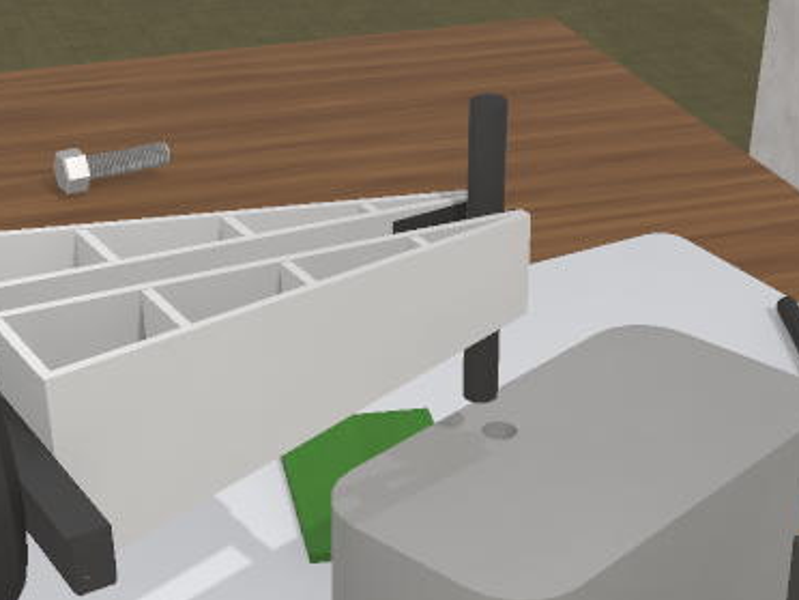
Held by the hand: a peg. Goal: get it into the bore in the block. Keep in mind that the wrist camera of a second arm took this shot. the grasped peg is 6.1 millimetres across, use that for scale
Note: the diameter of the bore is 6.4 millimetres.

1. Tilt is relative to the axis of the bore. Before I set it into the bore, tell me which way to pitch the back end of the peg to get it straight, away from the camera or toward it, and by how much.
Away from the camera by 3°
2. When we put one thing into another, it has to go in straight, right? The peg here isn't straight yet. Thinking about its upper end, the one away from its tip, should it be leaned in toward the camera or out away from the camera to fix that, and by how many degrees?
Out away from the camera, 3 degrees.
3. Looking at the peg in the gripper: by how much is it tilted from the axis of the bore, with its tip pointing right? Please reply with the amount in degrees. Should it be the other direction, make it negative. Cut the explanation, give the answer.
1
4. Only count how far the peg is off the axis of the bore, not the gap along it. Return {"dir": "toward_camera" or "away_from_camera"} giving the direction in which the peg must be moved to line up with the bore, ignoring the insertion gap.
{"dir": "away_from_camera"}
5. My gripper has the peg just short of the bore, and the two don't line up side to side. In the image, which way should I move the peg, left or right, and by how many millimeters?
Right, 3.7 mm
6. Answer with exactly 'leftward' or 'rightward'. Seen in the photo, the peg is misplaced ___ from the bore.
leftward
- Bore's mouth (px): [499, 430]
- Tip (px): [480, 394]
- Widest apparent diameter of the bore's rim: 36 px
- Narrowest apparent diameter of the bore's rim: 18 px
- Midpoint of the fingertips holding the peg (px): [506, 250]
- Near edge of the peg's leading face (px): [479, 403]
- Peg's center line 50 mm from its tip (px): [487, 126]
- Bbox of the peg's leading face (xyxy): [462, 384, 497, 403]
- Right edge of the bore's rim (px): [517, 431]
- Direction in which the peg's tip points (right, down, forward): [0.02, 0.83, 0.56]
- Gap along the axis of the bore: 9.0 mm
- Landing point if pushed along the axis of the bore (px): [477, 438]
